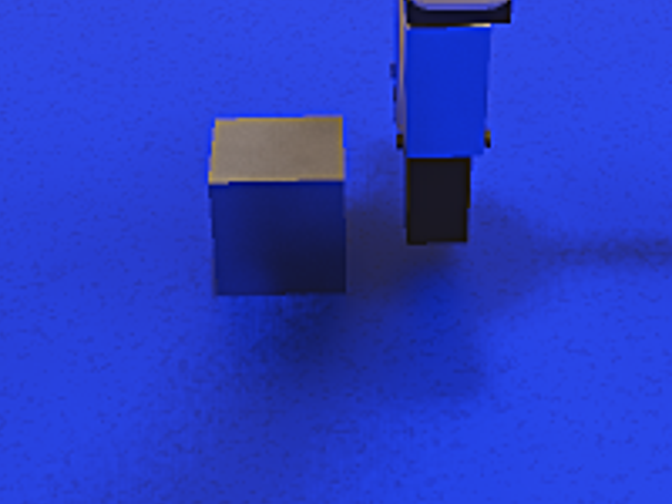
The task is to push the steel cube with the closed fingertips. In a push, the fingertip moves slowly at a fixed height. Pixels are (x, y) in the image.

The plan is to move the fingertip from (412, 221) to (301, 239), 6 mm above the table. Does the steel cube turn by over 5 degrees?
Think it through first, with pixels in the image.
In the image, it goes mostly left.
The center of mass is at (280, 205). Projected to the push's height, it's at (282, 242).
The push's line passes through the center of mass.
Pushing left, through the center of mass, slides it with almost no turn.
Answer: No.
